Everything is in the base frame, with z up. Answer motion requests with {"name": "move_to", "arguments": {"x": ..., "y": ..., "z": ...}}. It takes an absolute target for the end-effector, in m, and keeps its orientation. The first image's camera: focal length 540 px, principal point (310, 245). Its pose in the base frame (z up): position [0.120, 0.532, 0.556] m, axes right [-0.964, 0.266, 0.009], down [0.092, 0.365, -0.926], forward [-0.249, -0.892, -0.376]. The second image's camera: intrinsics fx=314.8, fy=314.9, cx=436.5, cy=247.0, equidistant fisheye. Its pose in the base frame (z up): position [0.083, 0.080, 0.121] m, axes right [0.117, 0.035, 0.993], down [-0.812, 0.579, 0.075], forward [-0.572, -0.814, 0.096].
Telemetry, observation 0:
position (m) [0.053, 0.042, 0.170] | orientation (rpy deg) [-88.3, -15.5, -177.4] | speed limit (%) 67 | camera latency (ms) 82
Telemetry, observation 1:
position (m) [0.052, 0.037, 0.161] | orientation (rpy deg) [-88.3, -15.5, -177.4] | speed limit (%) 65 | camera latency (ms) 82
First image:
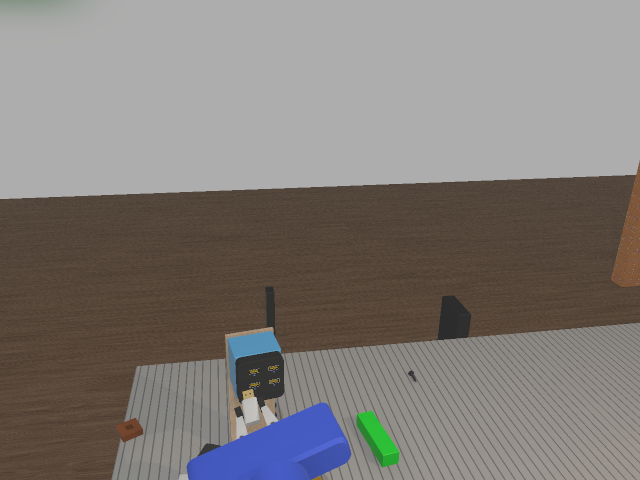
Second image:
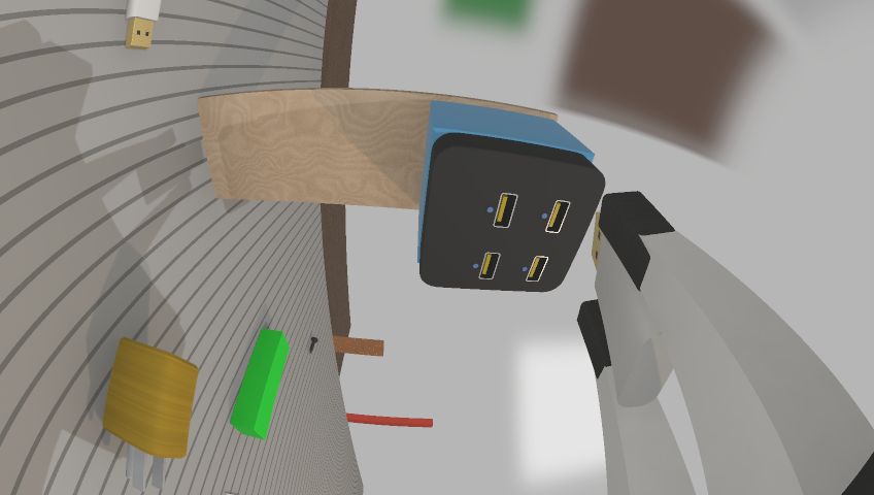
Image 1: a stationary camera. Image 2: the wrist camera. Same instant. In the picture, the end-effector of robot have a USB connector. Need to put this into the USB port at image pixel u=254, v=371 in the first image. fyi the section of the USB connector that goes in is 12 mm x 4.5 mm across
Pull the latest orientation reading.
[-88.3, -15.5, -177.4]
